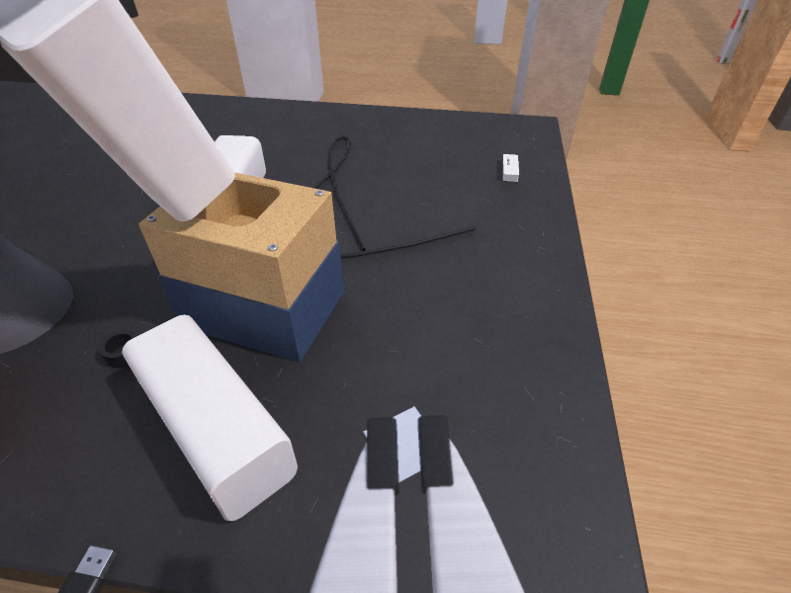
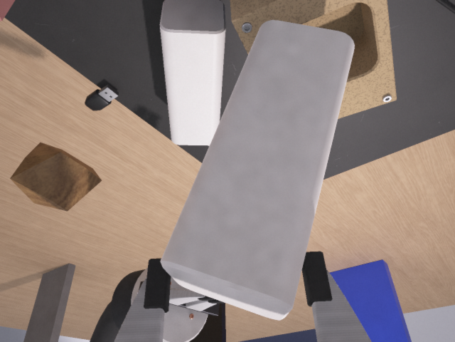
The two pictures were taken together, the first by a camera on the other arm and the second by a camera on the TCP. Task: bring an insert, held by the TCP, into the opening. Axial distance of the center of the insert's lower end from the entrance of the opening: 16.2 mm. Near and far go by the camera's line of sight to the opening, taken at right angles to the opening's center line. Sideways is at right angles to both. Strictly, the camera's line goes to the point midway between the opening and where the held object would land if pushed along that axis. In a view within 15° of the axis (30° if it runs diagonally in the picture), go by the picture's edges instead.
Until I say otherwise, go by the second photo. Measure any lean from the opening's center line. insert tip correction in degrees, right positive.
-22

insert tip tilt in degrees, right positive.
22

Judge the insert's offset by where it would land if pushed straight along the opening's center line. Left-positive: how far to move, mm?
-14 mm

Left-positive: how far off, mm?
14 mm

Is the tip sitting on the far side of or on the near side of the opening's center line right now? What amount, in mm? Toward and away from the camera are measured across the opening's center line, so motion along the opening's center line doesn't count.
Near side, 15 mm

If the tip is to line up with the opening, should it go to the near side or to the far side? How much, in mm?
Far side, 15 mm

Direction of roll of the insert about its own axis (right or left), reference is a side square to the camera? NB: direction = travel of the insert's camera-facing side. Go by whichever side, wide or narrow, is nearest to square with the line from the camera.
Left

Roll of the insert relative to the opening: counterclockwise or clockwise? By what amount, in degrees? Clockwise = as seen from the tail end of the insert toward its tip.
Clockwise, 23°

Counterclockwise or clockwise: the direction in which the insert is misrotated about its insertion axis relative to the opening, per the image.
clockwise

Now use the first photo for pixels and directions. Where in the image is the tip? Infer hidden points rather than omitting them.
(191, 184)

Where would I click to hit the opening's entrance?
(234, 200)

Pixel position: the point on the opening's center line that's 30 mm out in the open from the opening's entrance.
(222, 154)

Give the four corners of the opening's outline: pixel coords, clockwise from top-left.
(181, 212), (223, 175), (284, 188), (246, 228)

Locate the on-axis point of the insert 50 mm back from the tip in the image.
(138, 118)

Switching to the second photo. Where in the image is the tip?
(301, 61)

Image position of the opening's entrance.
(331, 53)

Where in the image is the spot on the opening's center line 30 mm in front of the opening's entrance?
(344, 92)

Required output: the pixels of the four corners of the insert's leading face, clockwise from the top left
(262, 18), (355, 34), (335, 98), (260, 82)

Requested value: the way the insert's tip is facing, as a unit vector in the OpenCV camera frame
[0.32, -0.84, 0.43]

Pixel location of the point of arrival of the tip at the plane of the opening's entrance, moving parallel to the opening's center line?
(296, 41)

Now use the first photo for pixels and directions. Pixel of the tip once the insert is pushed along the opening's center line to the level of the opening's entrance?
(199, 207)
